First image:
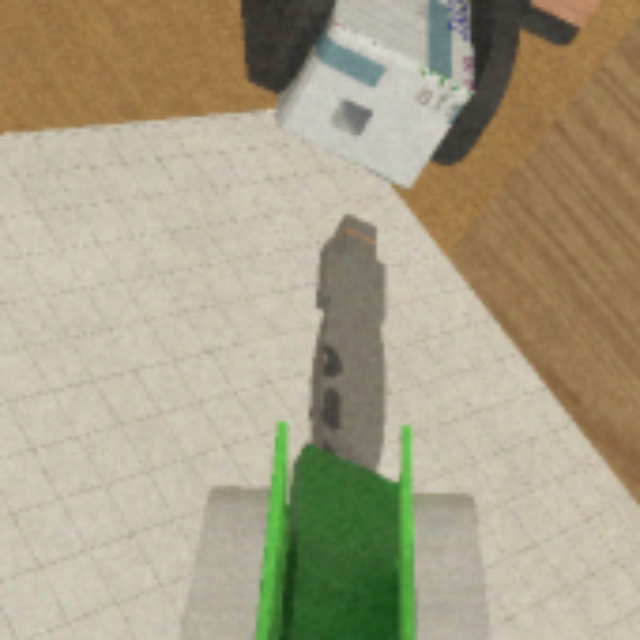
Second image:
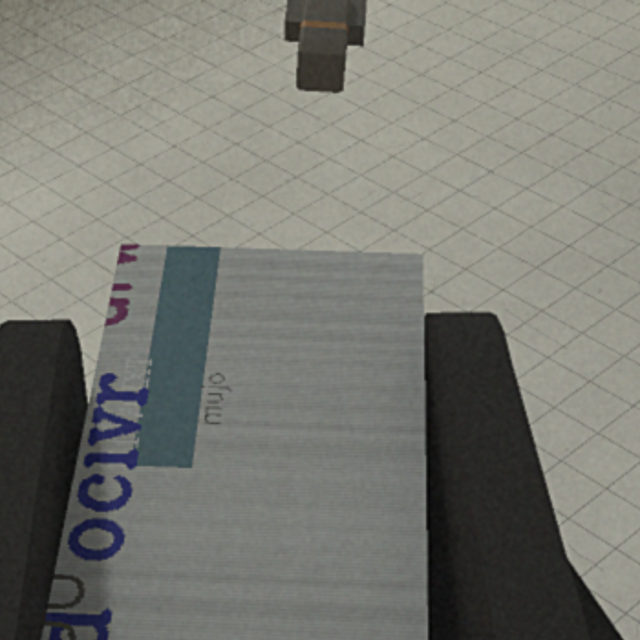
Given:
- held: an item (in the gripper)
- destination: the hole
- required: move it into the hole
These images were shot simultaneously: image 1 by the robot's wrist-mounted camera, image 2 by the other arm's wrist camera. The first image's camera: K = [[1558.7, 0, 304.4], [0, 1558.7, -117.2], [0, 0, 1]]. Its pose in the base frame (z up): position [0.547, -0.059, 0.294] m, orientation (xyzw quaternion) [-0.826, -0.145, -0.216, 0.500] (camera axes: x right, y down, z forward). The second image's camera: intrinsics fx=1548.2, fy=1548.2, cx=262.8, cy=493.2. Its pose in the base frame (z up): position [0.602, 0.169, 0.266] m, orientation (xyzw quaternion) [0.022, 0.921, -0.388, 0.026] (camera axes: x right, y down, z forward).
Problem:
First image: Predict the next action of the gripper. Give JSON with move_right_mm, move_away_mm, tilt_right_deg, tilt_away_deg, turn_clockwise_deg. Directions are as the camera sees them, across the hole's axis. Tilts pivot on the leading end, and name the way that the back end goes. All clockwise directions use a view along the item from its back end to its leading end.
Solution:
{"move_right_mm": -1.4, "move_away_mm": 3.7, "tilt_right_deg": -1, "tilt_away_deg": 6, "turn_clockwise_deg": 2}
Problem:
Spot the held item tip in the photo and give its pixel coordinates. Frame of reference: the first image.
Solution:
(353, 233)
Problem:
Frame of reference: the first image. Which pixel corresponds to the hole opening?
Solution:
(350, 117)
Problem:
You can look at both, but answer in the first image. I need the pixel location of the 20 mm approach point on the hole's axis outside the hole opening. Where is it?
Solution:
(341, 216)
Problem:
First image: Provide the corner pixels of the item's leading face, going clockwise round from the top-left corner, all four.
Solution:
(345, 211), (378, 226), (361, 255), (329, 240)
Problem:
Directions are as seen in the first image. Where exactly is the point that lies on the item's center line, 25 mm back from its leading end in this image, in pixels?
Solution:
(348, 381)
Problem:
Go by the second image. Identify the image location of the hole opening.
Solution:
(299, 363)
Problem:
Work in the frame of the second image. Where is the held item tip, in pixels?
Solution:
(320, 73)
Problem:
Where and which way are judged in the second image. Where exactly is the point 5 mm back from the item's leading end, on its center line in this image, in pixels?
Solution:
(324, 32)
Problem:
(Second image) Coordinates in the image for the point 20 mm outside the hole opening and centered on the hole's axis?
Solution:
(312, 180)
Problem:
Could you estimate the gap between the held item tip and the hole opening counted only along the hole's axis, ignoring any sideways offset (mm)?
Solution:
28.1
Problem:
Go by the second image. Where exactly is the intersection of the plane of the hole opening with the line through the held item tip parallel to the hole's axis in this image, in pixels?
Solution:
(303, 316)
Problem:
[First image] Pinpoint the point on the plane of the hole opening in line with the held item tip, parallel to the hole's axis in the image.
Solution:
(365, 91)
